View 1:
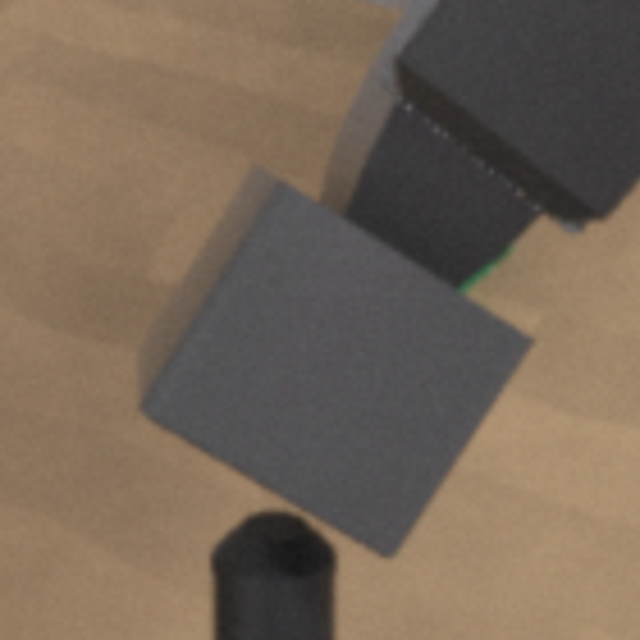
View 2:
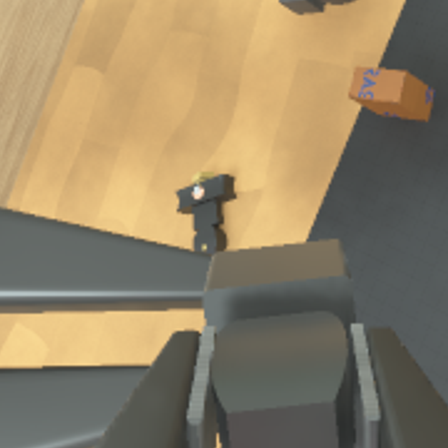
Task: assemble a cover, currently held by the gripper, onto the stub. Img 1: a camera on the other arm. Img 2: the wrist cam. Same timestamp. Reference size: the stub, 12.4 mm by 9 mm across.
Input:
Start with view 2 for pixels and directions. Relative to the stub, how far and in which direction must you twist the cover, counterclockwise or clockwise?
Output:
Twist it 6° clockwise.
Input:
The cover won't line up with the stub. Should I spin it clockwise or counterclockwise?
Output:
Spin it 6° clockwise.
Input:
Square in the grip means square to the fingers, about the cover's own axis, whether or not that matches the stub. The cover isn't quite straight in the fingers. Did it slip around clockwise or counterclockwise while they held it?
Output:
It slipped around counterclockwise, 6 degrees.
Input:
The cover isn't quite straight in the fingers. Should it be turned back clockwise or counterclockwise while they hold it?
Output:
It should be turned back clockwise, 6 degrees.
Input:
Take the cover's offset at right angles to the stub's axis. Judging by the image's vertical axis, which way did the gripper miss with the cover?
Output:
Up
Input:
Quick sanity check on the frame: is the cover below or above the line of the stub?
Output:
Above
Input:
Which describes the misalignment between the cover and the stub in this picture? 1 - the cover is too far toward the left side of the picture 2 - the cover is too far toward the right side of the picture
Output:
2
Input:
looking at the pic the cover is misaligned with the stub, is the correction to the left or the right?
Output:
to the left
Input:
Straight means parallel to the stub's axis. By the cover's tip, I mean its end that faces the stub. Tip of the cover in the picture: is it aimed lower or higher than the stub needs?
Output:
higher
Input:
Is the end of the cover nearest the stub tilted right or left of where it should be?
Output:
left
